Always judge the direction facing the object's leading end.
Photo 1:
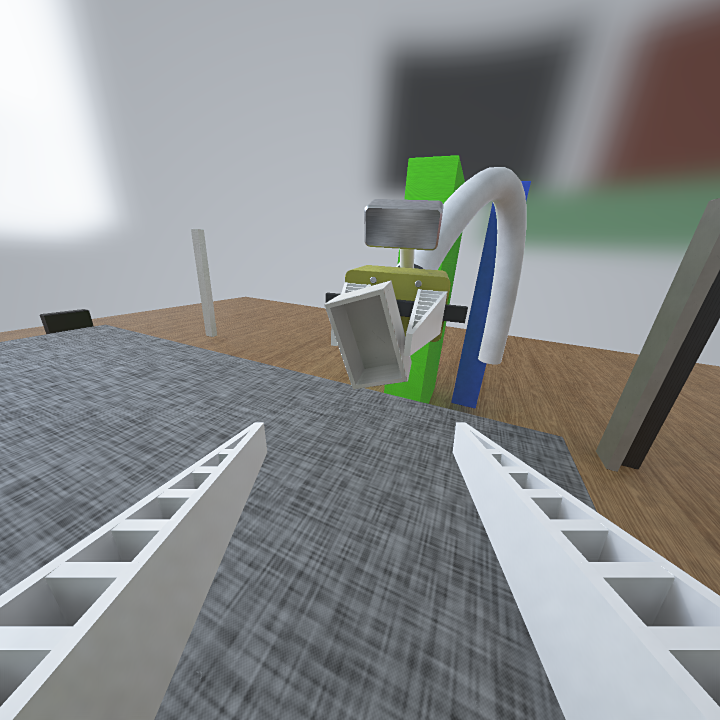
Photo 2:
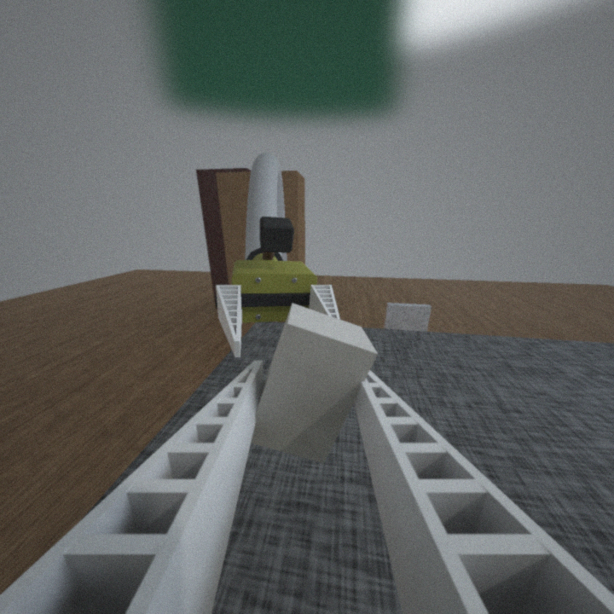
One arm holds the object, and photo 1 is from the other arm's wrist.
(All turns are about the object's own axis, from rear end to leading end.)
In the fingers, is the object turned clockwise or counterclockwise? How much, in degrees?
counterclockwise, 20 degrees

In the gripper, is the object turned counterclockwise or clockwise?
counterclockwise
